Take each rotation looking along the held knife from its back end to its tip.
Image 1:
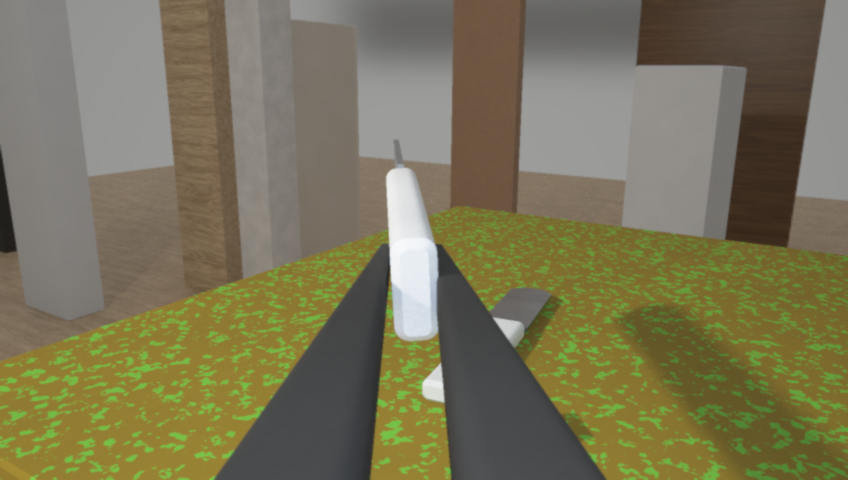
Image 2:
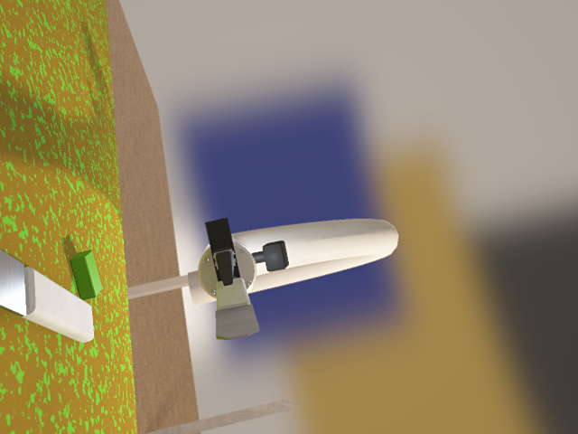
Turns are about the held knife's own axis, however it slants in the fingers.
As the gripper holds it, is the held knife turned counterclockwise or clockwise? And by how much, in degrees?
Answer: counterclockwise, 2.9 degrees
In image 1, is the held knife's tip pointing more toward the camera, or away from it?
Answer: away
